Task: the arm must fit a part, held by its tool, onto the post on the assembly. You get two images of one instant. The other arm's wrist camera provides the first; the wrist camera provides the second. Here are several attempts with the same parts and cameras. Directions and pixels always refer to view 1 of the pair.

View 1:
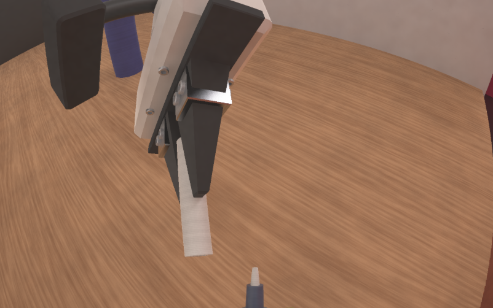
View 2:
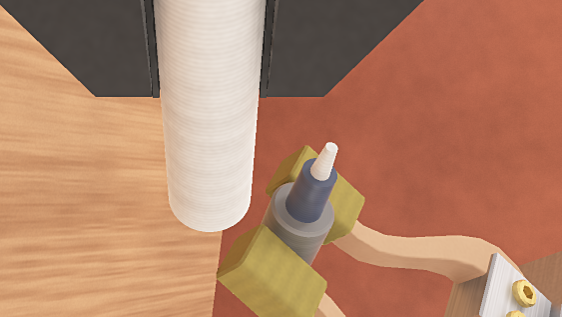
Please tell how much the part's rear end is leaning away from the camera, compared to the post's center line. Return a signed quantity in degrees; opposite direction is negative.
8
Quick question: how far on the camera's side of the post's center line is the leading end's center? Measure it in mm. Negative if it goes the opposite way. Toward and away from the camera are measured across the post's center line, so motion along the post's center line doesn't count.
-12.6
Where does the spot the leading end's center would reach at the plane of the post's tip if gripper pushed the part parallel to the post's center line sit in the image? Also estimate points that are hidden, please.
[198, 262]
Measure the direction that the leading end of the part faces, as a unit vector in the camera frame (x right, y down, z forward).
[0.13, 0.86, -0.49]

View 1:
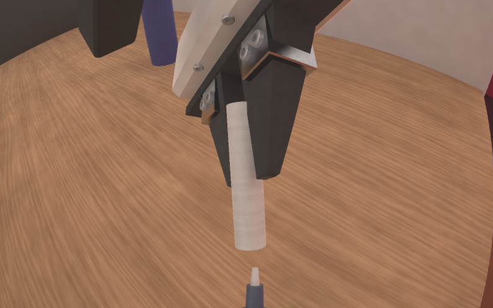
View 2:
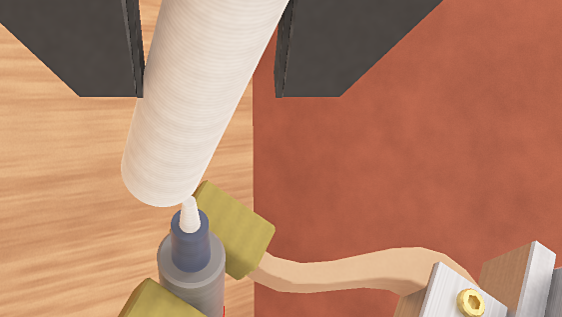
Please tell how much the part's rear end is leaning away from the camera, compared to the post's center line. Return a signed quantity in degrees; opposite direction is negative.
-15
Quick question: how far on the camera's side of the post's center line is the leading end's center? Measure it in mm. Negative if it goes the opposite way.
-3.5
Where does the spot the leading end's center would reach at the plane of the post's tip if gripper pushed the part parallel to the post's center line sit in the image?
[250, 266]
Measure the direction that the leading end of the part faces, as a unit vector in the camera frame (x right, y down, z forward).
[0.06, 0.99, -0.11]

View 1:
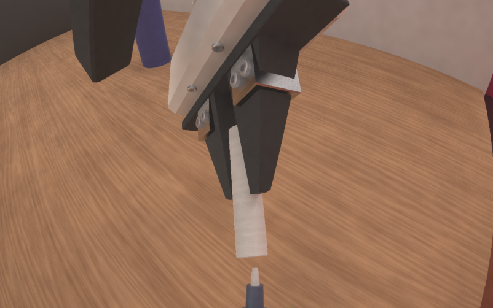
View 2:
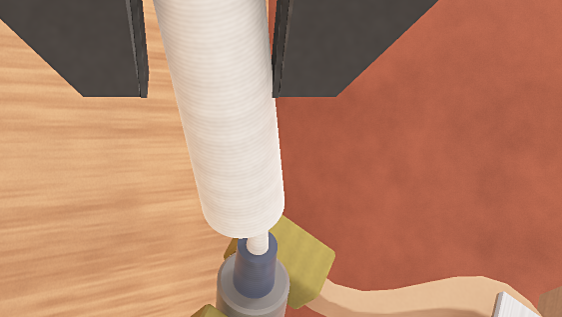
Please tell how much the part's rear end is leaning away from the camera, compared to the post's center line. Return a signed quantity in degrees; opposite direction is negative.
7
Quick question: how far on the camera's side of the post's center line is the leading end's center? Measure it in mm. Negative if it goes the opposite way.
-2.3
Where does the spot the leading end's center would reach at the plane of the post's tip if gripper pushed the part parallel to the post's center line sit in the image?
[252, 266]
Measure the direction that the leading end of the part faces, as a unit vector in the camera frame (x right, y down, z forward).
[0.05, 0.87, -0.48]

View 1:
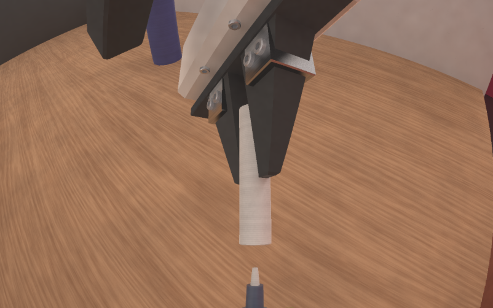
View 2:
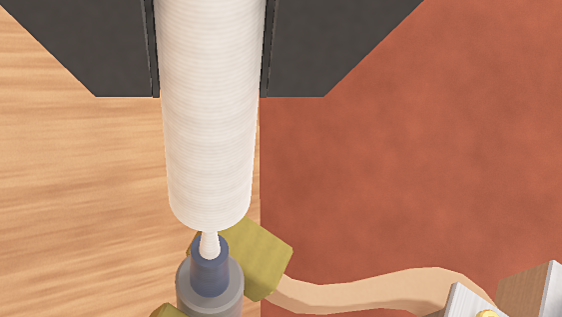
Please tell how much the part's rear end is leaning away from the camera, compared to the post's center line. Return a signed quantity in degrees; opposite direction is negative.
0
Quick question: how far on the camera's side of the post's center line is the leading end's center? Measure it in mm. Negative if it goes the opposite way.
0.0
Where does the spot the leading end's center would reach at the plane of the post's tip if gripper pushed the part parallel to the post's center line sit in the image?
[255, 267]
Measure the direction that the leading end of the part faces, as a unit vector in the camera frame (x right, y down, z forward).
[-0.01, 0.93, -0.37]
